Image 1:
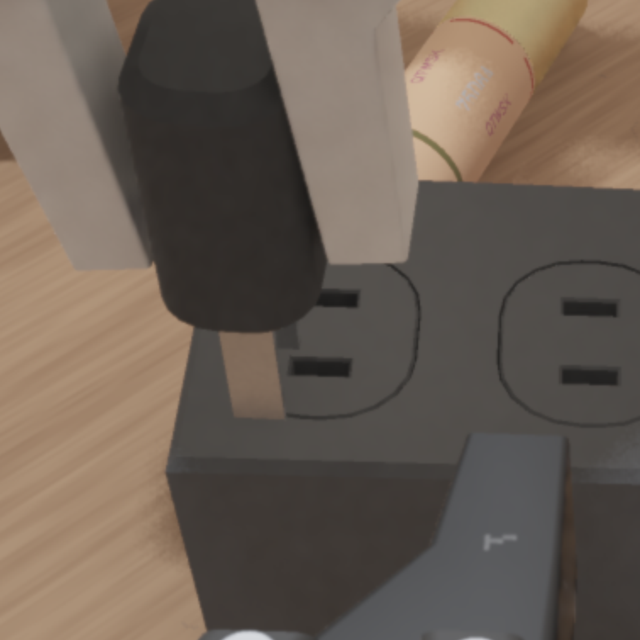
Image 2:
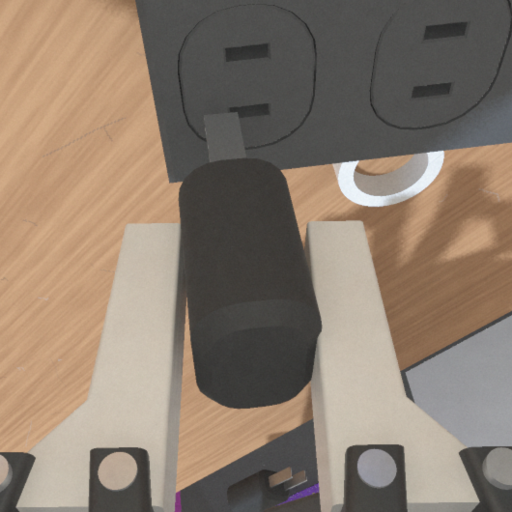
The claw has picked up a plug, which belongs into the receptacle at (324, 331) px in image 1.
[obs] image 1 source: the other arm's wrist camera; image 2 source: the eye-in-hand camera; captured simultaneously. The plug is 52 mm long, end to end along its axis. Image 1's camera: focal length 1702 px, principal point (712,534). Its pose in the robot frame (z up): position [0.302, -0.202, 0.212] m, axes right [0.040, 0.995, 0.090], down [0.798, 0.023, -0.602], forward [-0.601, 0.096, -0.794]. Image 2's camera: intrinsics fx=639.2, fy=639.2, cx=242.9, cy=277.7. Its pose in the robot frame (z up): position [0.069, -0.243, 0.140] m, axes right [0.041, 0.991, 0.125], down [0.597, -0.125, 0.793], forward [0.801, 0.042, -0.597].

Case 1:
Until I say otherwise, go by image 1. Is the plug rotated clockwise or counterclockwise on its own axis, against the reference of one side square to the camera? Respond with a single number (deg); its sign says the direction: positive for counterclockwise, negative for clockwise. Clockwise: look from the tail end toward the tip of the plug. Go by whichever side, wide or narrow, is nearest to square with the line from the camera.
-15
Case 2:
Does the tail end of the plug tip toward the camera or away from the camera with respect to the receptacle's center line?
away
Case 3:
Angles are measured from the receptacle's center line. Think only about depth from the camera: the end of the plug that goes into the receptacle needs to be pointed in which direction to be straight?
Away from the camera
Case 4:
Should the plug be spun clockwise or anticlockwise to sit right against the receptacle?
anticlockwise
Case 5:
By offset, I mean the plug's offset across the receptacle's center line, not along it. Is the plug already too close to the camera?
Yes
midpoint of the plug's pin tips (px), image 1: (268,380)
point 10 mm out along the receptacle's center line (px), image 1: (317,277)
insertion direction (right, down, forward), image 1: [-0.09, 0.60, 0.79]
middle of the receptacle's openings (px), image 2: (248,84)
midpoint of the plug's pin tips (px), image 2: (221,143)
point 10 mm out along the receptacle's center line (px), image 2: (255,120)
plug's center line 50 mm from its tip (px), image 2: (257,359)
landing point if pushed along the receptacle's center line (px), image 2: (220,135)
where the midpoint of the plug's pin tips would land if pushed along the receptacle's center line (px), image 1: (270,392)
